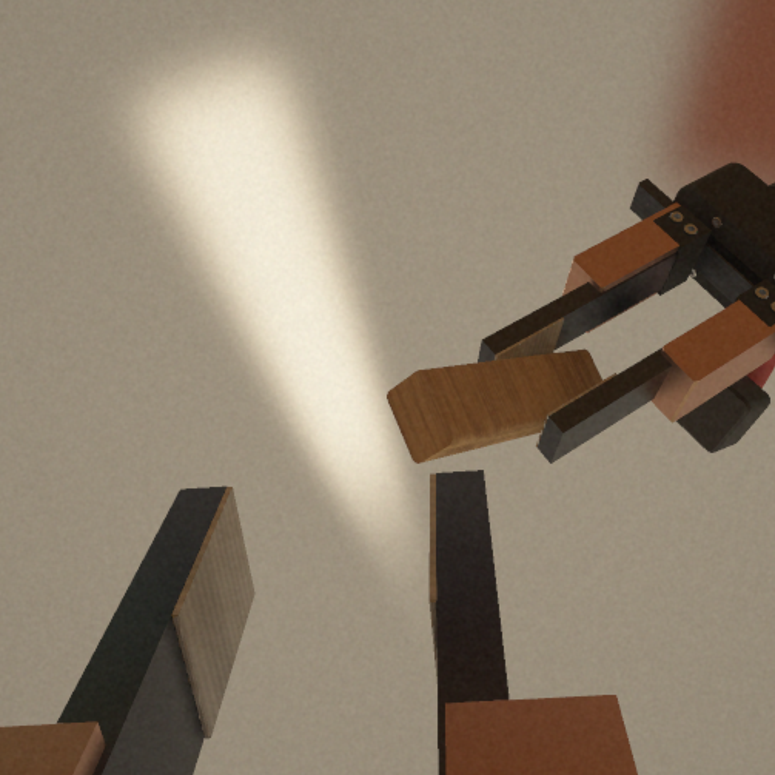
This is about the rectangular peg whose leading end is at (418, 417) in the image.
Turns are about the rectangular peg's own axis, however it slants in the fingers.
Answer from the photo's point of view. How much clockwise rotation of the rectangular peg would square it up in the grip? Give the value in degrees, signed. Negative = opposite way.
-18

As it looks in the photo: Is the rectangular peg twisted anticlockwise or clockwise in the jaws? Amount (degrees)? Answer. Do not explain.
Clockwise, 18 degrees

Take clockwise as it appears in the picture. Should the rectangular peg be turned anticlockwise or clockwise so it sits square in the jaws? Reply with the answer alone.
Anticlockwise
